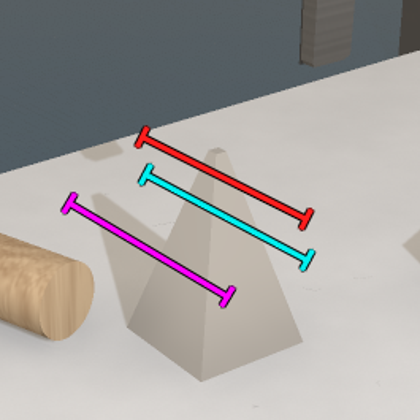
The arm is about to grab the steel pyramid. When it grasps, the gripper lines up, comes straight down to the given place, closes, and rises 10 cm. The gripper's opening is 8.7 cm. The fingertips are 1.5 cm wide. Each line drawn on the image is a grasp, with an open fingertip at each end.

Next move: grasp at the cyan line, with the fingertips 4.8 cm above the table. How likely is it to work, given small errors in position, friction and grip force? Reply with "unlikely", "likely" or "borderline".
likely
